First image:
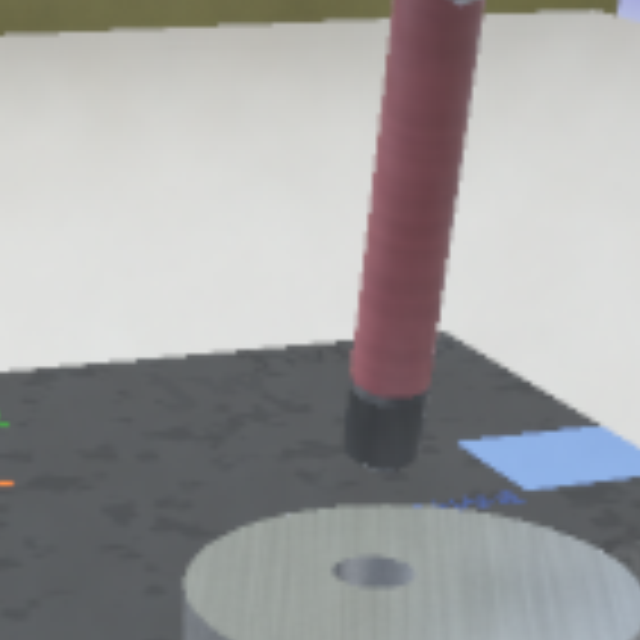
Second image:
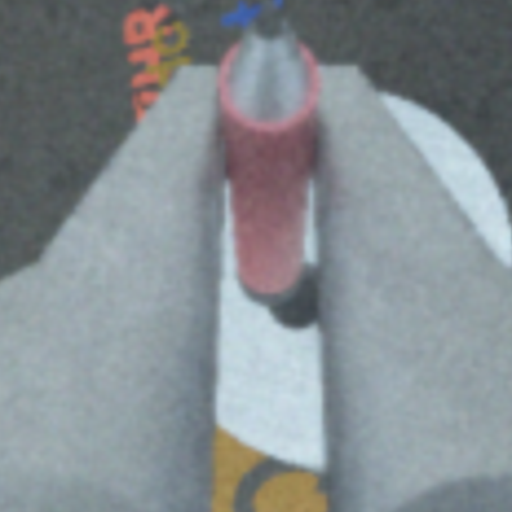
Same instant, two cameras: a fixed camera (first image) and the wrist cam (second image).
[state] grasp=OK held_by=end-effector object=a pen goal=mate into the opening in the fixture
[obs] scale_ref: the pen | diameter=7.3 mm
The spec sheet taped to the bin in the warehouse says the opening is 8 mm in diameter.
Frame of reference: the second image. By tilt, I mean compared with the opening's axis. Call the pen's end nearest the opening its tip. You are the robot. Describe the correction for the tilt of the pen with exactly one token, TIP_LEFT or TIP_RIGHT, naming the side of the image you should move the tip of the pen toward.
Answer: TIP_RIGHT

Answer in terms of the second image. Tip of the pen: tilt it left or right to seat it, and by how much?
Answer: Right by 16°

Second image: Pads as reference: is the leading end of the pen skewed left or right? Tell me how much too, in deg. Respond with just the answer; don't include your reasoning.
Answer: 0 deg

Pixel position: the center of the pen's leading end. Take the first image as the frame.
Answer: (380, 454)

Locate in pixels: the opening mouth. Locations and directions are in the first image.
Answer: (374, 572)

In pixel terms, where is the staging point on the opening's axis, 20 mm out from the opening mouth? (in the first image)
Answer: (384, 368)

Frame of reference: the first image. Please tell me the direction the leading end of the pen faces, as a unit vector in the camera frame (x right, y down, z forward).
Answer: [-0.12, 0.74, 0.66]

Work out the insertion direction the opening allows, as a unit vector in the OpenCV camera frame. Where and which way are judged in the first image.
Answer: [-0.06, 0.90, 0.43]

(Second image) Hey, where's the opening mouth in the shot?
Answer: (297, 294)

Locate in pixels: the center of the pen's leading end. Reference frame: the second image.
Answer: (269, 274)

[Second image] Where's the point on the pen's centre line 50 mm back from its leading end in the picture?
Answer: (269, 158)

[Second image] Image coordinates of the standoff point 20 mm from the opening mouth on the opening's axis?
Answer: (249, 259)

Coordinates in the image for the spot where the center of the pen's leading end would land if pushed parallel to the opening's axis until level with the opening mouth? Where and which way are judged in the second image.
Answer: (296, 294)

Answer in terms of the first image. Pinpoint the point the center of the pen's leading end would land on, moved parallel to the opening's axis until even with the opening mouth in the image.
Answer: (374, 571)
